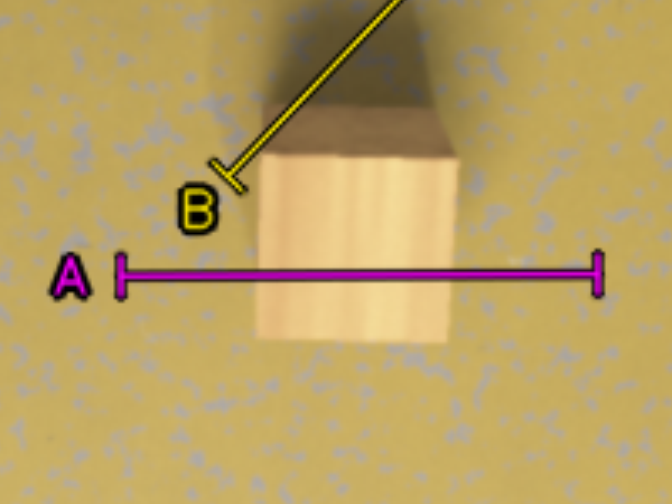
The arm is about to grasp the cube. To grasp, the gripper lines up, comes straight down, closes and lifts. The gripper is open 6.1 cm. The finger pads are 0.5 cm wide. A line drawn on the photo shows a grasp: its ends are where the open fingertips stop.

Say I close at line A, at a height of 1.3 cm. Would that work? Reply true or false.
true
